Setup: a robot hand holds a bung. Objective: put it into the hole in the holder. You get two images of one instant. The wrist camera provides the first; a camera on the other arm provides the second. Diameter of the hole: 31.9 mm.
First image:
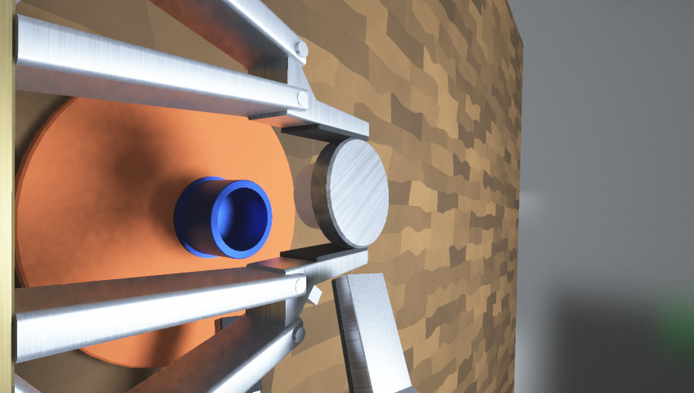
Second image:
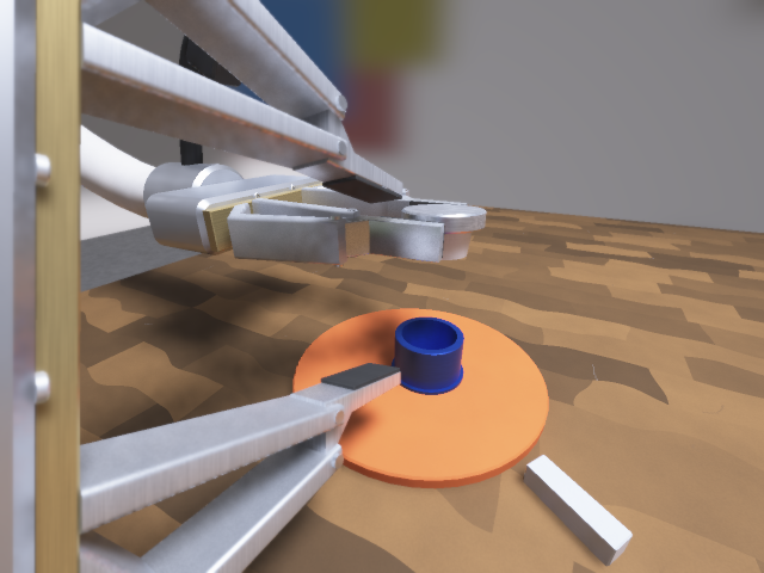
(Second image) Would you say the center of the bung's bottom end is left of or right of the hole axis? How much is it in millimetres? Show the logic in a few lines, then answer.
Leading end at (440, 253), hole at (429, 333)
Gap along the axis ≈ 45.2 mm
Pushed straight in, it lands at (435, 323)
Its miss has a component of 5.5 px right
Scale that way ≈ 1.71 px/mm
Offset = 5.5 / 1.71 = 3.2 mm
Answer: Right, 3.2 mm
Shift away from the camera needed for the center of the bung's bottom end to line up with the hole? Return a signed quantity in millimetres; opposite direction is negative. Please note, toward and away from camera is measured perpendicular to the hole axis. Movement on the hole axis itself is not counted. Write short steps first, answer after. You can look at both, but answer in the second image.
The second image: leading end at (440, 253), hole at (429, 333)
The first image: leading end at (316, 195), hole at (244, 219)
Let g be the gap along the axis, d the offset away from the second image's camera, and s the offset to the right in the second image
s ≈ 3.2 mm
In the second image it looks 44.4 mm out along the axis: 0.84 g + 0.54 d - 0.01 s = 44.4
In the first image it looks -12.2 mm across the axis (down is positive): -0.94 d - 0.35 s = -12.2
Solving: g = 45.3 mm, d = 11.8 mm
Answer: -11.8
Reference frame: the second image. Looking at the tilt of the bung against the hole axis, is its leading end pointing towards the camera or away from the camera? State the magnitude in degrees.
Towards, 4 degrees
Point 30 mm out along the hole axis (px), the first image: (289, 222)
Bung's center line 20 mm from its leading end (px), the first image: (354, 193)
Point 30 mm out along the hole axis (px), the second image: (432, 286)
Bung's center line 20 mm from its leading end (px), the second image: (442, 216)
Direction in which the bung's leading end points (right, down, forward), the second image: [0.00, 0.94, 0.35]
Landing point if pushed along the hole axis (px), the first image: (244, 194)
